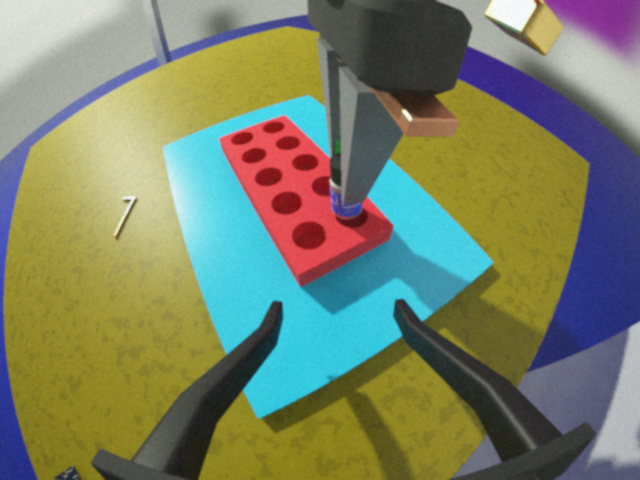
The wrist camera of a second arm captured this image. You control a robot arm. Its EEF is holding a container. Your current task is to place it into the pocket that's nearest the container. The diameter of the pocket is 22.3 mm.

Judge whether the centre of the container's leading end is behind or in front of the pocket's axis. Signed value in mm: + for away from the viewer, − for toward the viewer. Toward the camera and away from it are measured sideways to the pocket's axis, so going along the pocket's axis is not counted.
2.7
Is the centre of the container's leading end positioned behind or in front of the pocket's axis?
Behind
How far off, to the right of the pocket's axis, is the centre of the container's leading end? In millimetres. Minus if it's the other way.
-3.3
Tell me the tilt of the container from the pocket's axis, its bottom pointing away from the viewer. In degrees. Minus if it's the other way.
-4
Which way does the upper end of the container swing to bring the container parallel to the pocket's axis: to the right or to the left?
Right
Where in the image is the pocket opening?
(351,214)
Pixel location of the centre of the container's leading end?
(347,210)
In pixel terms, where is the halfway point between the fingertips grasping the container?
(346,186)
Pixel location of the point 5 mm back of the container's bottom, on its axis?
(347,205)
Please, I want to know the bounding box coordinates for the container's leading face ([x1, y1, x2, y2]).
[334, 202, 359, 219]
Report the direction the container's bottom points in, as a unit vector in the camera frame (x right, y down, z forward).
[0.08, 0.63, 0.77]
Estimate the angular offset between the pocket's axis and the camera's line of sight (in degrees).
40°
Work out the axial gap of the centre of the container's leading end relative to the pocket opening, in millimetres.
1.1 mm
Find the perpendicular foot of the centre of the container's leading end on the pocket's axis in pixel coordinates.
(351,213)
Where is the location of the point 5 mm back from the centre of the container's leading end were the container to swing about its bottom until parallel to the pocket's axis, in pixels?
(347,205)
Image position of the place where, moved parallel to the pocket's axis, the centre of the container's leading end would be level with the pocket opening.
(346,211)
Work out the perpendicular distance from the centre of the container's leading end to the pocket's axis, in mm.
4.3 mm
